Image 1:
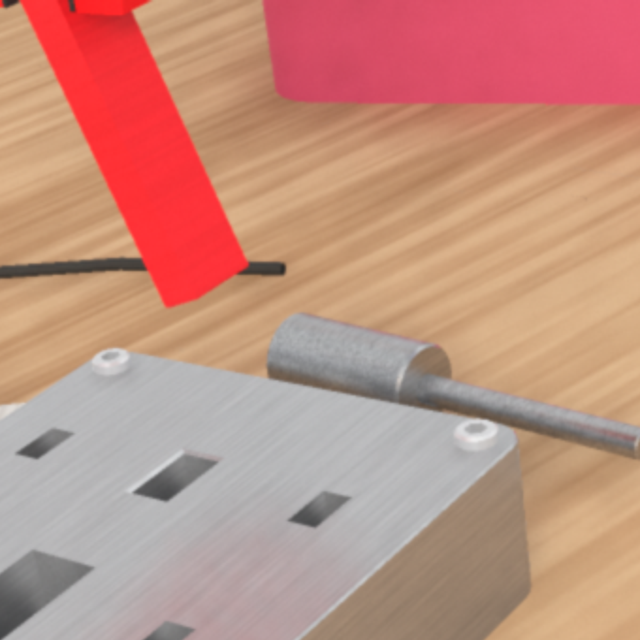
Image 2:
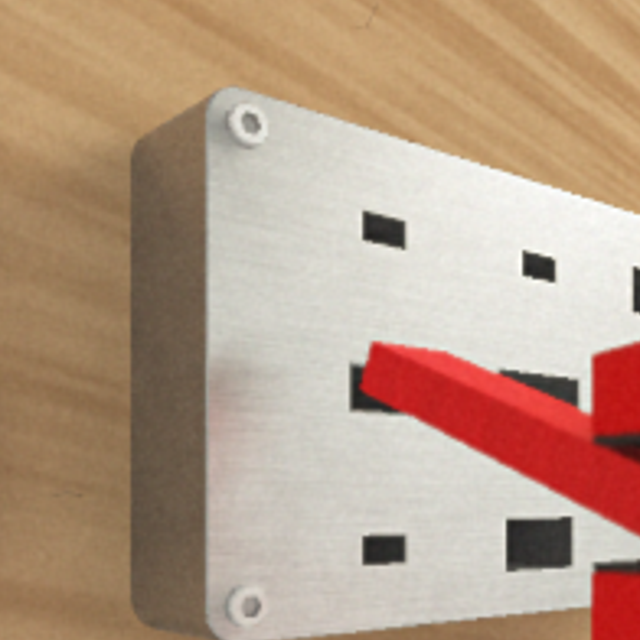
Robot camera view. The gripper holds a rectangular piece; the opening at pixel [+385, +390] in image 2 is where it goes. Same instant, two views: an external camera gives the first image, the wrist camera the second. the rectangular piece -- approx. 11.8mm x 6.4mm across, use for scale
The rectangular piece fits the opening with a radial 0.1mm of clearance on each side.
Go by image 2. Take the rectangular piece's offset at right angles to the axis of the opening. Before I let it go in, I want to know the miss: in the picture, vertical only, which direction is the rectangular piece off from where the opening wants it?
Up

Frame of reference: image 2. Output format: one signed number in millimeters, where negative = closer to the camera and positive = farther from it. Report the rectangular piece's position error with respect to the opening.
-13.5

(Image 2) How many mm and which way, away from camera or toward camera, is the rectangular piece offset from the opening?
13.5 mm toward the camera.

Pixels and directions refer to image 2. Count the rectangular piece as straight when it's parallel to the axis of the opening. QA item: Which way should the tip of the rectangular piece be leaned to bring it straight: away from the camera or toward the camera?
The tip should be leaned 5° toward the camera.

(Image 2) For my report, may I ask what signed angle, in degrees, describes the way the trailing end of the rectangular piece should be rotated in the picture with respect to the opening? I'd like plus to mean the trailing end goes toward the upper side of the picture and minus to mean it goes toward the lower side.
+21°

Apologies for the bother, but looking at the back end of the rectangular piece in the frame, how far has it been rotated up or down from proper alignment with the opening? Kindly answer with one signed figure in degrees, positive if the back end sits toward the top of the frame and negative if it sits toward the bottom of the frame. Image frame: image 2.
-21°

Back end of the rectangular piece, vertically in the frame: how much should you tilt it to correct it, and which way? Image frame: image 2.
21°, up
